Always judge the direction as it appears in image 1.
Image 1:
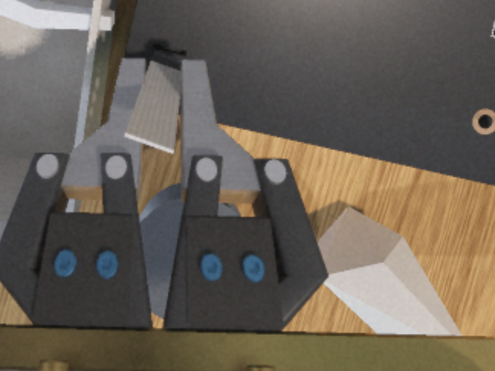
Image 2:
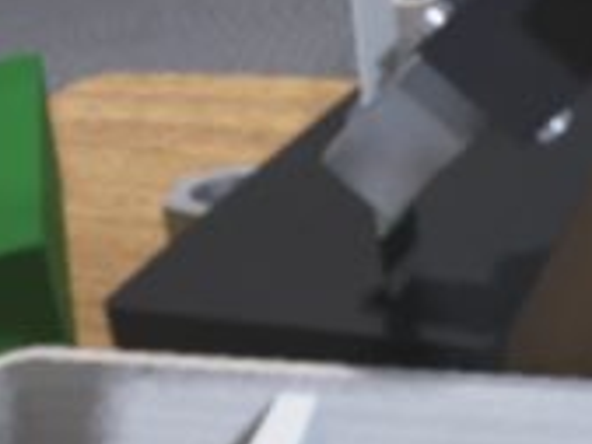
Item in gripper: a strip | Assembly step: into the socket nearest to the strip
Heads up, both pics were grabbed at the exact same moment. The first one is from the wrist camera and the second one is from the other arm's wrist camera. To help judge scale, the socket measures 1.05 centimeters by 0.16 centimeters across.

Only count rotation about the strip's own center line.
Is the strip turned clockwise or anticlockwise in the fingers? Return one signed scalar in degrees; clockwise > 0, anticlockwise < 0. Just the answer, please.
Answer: 16
